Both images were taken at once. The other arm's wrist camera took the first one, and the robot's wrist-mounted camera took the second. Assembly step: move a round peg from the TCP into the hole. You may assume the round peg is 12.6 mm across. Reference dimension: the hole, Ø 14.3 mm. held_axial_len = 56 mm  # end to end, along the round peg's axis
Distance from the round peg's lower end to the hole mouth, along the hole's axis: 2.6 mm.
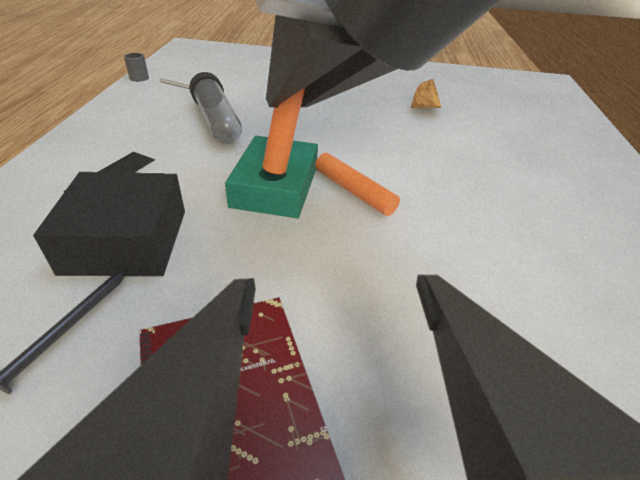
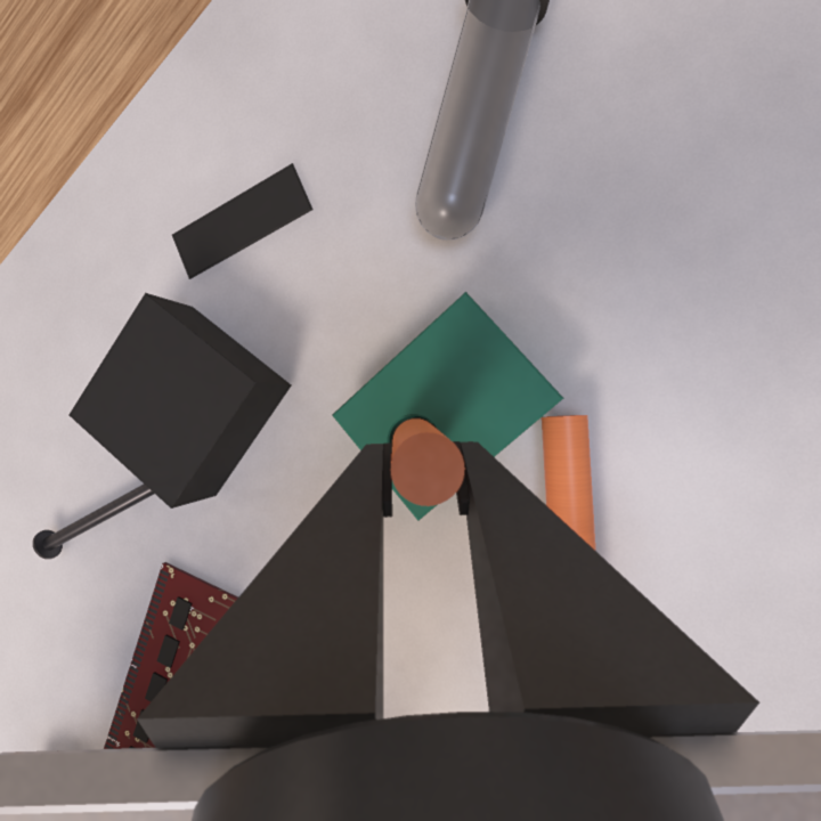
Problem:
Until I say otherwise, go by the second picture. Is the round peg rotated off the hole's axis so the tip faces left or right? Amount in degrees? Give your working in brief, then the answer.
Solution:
Tip at [415, 441]
50 mm back along its center line: [425, 464]
If it were straight, that would be at [359, 458]
The difference has a component of 64.0 px right
At about 5.28 px/mm, that's 64.0 / 5.28 = 12.1 mm
Its back end leans asin(12.1 / 50) = 14° that way, so its tip points left
Answer: Left, 14 degrees
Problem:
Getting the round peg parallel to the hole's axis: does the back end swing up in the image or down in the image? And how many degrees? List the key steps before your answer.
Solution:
Tip at [415, 441]
50 mm back along its center line: [425, 464]
If it were straight, that would be at [359, 458]
The difference has a component of 5.2 px down in the image
At about 5.46 px/mm, that's 5.2 / 5.46 = 1.0 mm
Its back end leans asin(1.0 / 50) = 1° that way, so its tip points up in the image
Answer: Up, 1 degree
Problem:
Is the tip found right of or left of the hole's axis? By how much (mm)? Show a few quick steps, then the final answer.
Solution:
Tip at [415, 441], hole at [413, 441]
Gap along the axis ≈ 2.6 mm
Pushed straight in, it lands at [417, 441]
Its miss has a component of 4.3 px right
Scale that way ≈ 3.49 px/mm
Offset = 4.3 / 3.49 = 1.2 mm
Answer: Right, 1.2 mm
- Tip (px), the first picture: [274, 168]
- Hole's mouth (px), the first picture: [272, 173]
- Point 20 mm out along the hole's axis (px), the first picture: [271, 139]
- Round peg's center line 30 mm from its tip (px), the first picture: [285, 113]
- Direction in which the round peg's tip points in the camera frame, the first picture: [-0.25, 0.81, 0.54]
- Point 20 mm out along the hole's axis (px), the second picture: [396, 446]
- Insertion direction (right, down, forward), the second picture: [0.24, 0.02, 0.97]
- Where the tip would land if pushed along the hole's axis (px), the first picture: [274, 172]
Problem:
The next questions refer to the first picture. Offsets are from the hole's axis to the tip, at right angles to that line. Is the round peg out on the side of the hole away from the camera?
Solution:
Yes
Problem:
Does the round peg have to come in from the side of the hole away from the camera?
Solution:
Yes
